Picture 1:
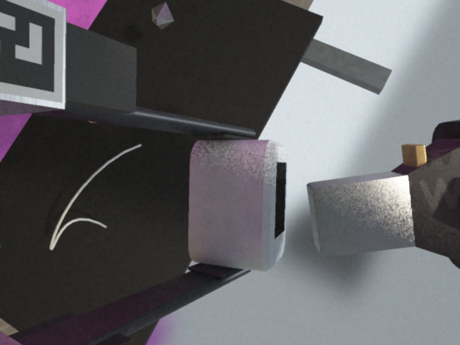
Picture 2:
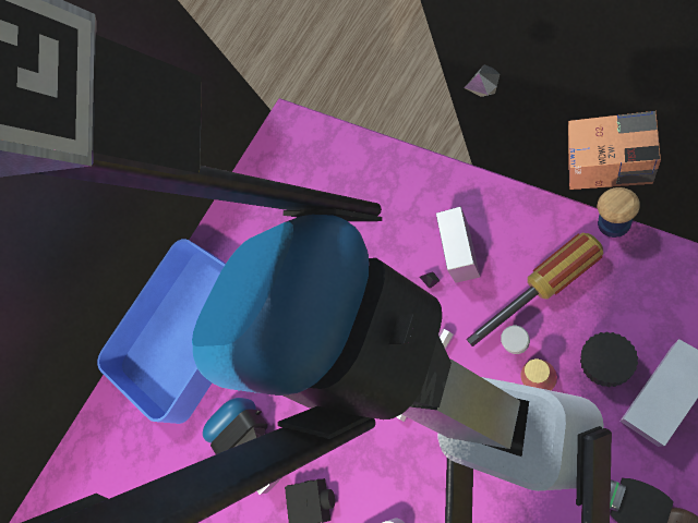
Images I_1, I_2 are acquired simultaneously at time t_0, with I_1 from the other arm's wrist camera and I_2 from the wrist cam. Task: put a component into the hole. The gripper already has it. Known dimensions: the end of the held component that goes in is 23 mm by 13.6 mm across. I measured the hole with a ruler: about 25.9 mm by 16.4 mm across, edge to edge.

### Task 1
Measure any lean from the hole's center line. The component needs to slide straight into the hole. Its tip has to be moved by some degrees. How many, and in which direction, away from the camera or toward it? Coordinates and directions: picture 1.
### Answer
14 degrees, away from the camera.

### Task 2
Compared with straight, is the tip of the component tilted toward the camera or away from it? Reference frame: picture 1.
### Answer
The tip is tilted 14° toward the camera.

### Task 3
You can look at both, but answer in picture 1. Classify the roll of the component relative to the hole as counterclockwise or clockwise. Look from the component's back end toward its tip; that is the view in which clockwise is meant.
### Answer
counterclockwise

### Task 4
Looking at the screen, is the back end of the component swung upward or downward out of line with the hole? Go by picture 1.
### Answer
upward

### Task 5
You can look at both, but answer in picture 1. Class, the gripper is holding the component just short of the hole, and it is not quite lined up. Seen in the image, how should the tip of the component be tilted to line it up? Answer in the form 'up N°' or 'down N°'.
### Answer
up 12°

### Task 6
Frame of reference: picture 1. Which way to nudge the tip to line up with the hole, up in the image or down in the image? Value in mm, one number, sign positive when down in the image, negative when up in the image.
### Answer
-6.1

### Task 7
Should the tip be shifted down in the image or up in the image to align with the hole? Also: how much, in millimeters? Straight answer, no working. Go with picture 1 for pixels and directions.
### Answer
6.1 mm up

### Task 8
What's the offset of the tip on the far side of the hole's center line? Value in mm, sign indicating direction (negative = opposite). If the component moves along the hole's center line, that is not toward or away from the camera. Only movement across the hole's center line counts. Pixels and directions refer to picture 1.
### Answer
0.8

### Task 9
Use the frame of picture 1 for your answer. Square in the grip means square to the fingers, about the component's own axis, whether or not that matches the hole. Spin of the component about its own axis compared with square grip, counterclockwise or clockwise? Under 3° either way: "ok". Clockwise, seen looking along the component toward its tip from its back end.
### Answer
counterclockwise
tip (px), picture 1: (313, 218)
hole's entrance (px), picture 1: (280, 198)
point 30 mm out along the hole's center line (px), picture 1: (372, 204)
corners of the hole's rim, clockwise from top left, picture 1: (276, 162), (286, 162), (284, 230), (274, 239)
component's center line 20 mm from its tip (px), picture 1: (372, 210)
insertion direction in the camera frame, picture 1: [-0.93, -0.03, 0.35]
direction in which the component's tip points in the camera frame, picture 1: [-0.98, 0.14, 0.10]
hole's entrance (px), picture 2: (488, 418)
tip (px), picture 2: (484, 421)
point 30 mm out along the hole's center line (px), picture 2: (428, 412)
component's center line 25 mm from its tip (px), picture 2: (425, 388)
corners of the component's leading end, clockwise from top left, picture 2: (462, 398), (520, 402), (510, 448), (452, 438)
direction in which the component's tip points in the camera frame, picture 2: [0.76, 0.49, 0.43]
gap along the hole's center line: 11.5 mm
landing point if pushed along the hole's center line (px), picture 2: (505, 423)
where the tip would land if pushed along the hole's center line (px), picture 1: (280, 215)

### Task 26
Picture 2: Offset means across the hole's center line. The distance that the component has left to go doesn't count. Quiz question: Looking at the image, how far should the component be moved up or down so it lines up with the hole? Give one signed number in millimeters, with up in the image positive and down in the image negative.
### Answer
+0.9 mm

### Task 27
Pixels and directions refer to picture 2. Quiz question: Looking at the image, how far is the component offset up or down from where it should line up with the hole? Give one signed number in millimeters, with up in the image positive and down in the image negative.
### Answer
-0.9 mm

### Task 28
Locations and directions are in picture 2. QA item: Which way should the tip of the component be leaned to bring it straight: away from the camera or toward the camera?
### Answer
The tip should be leaned 8° away from the camera.

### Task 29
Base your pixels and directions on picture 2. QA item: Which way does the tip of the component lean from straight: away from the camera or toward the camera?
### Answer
The tip leans 8° toward the camera.
